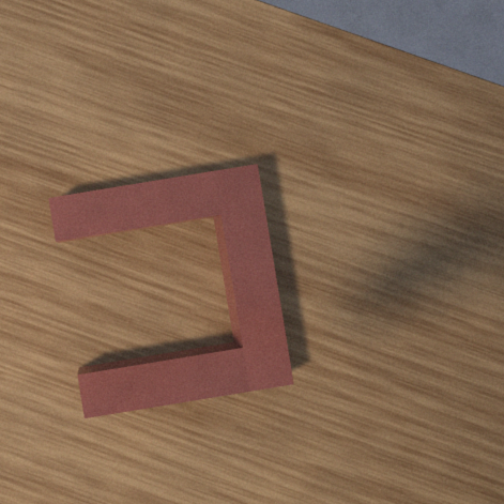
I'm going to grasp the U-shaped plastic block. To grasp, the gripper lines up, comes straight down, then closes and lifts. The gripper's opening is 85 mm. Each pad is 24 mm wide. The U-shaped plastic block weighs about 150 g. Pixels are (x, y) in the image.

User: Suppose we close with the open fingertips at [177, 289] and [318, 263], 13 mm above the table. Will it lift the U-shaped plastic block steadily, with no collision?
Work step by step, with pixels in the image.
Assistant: Way in: clear.
The fingers overlap it by 7 mm from their tips.
Width at the pads: 25 mm
Once gripped, the pads press on it head-on.
Weight: about 150 g
Center of mass: [188, 286], 38 mm horizontally from the middle of where it's gripped
The pads can hold that.
Answer: Yes
